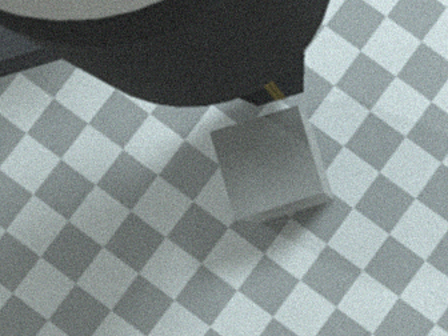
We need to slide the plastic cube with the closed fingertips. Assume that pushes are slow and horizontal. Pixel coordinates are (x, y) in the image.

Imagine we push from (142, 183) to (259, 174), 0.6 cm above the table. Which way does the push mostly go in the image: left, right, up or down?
right

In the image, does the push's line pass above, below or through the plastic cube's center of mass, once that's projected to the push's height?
Through it

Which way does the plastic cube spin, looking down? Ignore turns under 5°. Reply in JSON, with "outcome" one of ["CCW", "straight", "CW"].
{"outcome": "straight"}
